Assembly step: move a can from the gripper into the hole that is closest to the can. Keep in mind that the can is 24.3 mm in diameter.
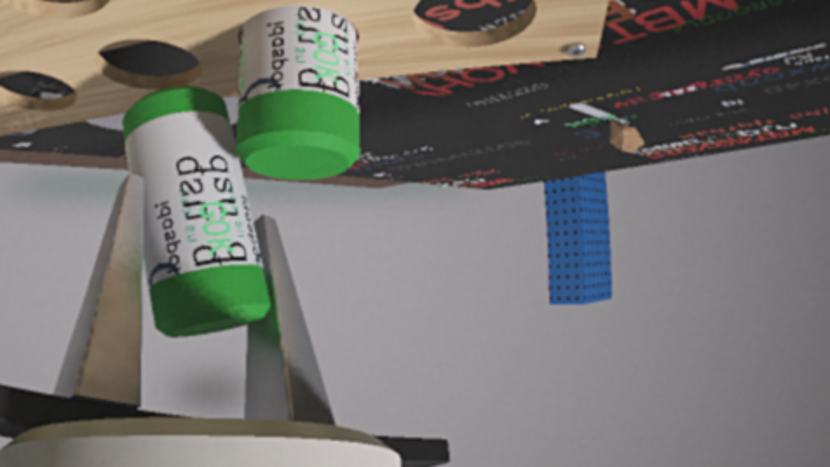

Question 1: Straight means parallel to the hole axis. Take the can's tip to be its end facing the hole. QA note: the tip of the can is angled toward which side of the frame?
Left

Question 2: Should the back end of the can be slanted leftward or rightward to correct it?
It should be slanted leftward.

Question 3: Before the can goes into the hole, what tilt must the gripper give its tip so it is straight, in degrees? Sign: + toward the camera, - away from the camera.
+5°

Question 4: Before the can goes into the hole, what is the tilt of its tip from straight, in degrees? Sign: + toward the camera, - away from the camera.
-5°

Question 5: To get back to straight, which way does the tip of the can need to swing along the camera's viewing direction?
Toward the camera

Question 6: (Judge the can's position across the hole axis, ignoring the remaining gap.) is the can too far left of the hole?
no

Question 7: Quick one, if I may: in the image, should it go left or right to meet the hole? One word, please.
left
